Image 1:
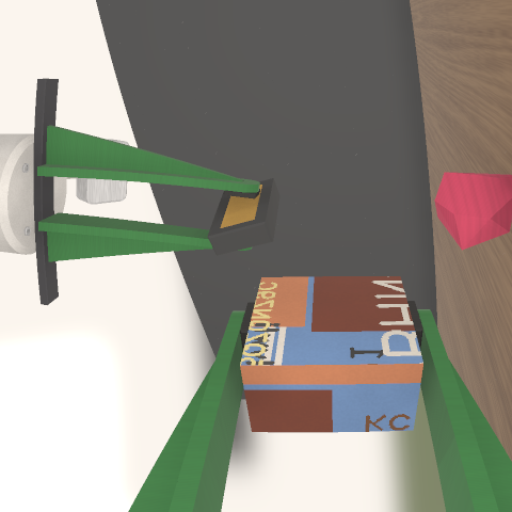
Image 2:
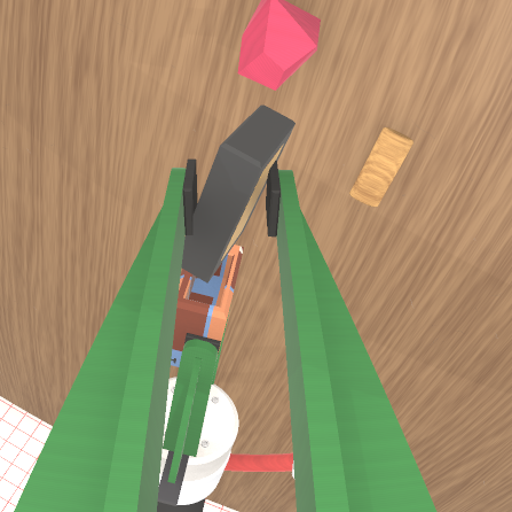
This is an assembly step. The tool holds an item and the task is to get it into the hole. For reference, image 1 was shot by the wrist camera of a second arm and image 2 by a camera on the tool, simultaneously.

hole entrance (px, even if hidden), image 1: [325, 303]
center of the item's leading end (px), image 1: [239, 240]
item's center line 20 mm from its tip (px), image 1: [245, 217]
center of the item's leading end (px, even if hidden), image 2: [210, 248]
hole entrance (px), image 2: [210, 275]
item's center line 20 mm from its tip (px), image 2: [230, 202]
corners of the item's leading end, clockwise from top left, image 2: [215, 218], [239, 232], [205, 281], [178, 265]
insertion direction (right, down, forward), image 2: [-0.17, 0.77, 0.61]
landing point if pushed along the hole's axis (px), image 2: [192, 344]
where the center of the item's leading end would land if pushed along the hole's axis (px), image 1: [214, 302]
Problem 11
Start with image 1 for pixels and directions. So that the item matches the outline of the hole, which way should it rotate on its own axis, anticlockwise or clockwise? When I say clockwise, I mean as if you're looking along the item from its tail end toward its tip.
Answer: anticlockwise
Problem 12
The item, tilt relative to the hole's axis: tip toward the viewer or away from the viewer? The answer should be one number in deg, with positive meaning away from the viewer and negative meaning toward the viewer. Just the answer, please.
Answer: 8.9
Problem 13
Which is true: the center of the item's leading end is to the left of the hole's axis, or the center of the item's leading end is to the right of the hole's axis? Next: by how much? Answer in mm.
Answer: 37.4 mm left
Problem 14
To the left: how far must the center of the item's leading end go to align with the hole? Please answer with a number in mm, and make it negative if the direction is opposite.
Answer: -37.4
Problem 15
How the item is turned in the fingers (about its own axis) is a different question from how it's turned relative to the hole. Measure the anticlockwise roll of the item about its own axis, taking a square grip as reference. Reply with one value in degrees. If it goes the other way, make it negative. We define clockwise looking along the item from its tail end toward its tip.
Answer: -23.8
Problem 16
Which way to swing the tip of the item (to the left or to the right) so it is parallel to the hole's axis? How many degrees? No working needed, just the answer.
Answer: 3.1 degrees left
